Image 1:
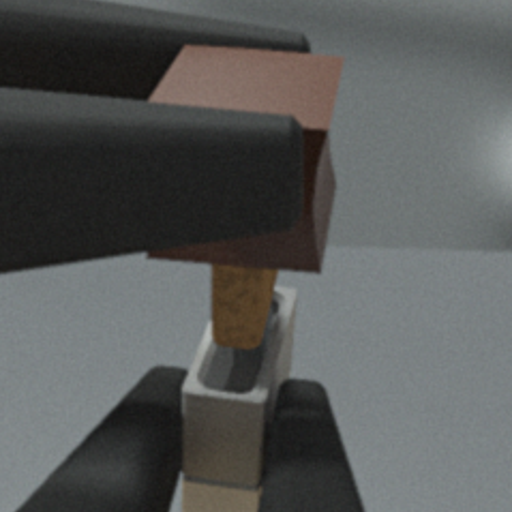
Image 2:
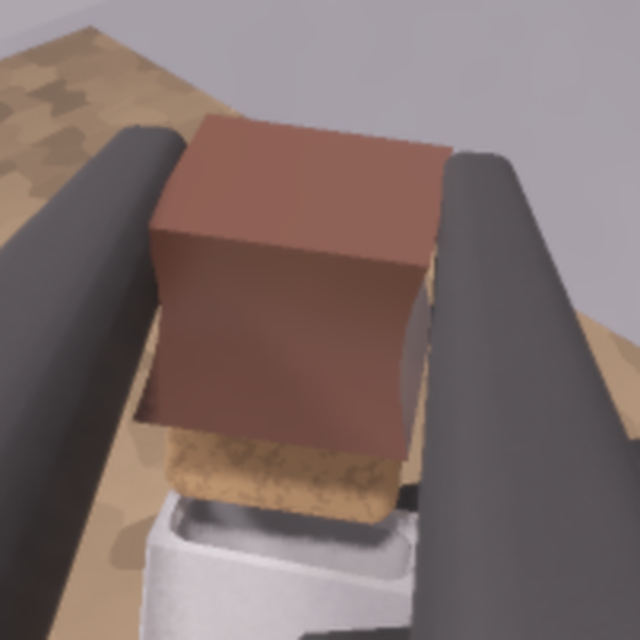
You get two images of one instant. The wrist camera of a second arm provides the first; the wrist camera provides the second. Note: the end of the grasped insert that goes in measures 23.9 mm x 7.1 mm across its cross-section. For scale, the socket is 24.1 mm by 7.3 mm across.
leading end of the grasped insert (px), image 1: (247, 302)
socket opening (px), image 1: (244, 336)
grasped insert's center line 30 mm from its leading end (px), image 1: (250, 115)
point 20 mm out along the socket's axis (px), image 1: (249, 220)
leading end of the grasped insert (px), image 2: (282, 486)
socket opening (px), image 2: (296, 529)
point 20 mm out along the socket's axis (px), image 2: (315, 360)
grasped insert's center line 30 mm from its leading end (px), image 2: (305, 227)
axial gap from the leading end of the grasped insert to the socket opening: 5 mm
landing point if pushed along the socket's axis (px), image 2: (278, 526)
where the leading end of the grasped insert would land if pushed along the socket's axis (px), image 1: (246, 328)

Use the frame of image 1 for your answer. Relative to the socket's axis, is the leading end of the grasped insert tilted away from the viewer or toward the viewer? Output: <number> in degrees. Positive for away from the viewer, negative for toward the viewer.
-1

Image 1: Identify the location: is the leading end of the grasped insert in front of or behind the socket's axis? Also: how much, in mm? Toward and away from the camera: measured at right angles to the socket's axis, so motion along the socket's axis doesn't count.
behind, 2 mm

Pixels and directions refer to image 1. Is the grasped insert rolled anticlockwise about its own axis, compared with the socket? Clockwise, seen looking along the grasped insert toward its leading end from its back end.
yes

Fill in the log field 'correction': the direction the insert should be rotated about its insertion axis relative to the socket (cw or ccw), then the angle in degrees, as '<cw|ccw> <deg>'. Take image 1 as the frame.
cw 3

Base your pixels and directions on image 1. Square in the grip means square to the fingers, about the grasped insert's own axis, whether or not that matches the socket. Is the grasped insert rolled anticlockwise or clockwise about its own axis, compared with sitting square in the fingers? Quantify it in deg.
clockwise, 4°
